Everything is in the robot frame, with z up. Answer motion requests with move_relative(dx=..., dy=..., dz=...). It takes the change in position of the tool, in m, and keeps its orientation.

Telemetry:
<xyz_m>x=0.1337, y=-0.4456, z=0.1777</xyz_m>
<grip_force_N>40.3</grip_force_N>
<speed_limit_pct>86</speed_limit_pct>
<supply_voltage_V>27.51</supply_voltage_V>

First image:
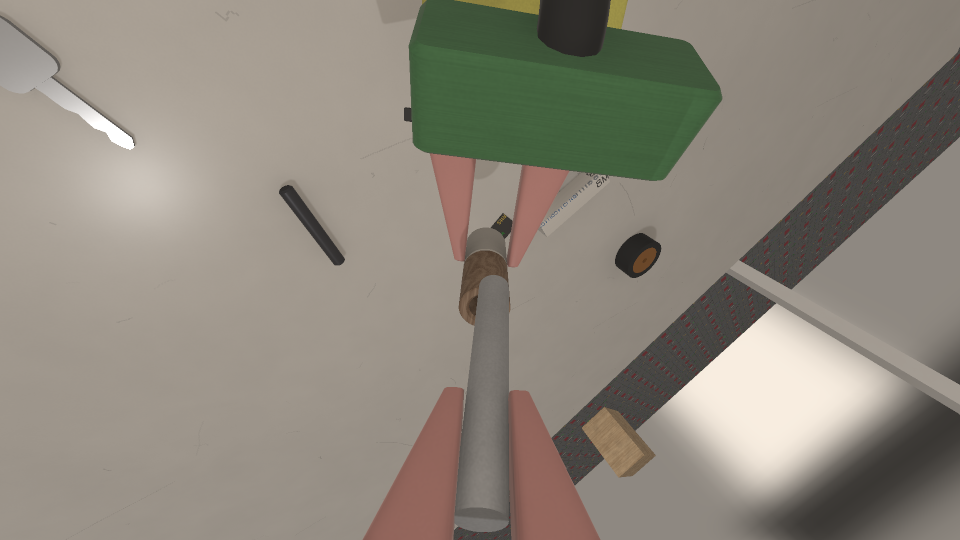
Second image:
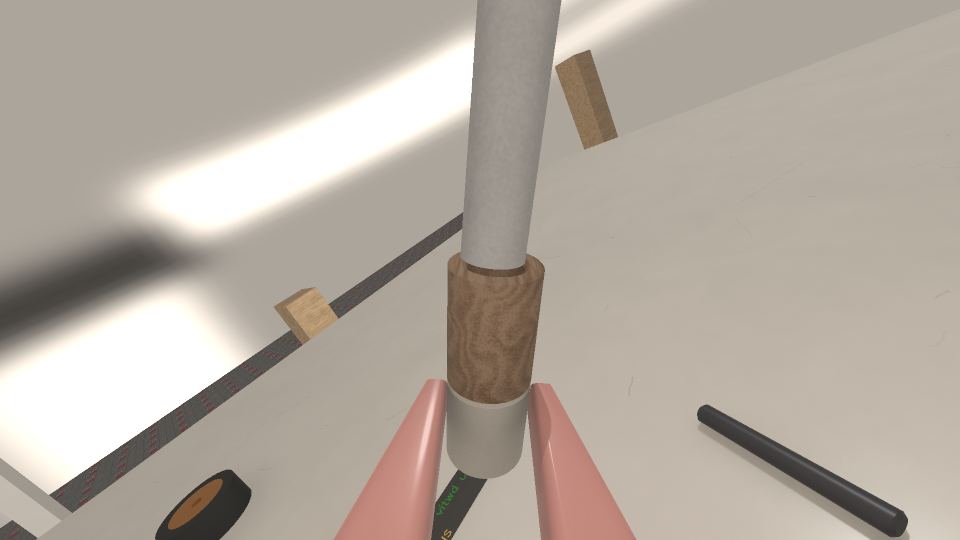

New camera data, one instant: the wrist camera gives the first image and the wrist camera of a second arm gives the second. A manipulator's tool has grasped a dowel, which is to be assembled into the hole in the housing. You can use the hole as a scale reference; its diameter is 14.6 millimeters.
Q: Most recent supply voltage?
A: 27.51 V
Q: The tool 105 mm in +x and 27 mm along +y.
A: move_relative(dx=0.1050, dy=0.0270, dz=0.0000)
